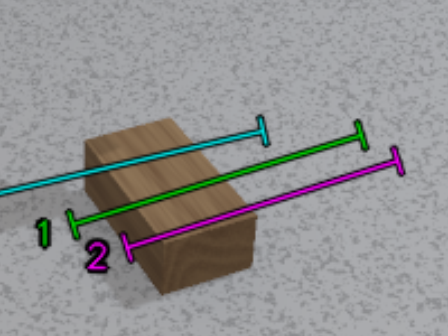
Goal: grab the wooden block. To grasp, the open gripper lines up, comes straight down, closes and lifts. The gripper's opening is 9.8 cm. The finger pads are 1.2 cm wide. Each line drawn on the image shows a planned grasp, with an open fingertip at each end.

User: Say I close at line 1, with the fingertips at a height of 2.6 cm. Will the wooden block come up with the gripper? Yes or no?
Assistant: No
